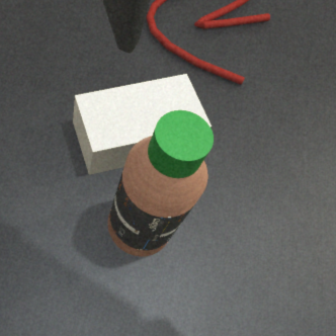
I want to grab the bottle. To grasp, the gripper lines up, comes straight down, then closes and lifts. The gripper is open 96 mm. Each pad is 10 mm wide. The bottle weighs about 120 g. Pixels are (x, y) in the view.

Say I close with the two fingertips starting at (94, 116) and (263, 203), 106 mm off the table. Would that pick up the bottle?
Yes
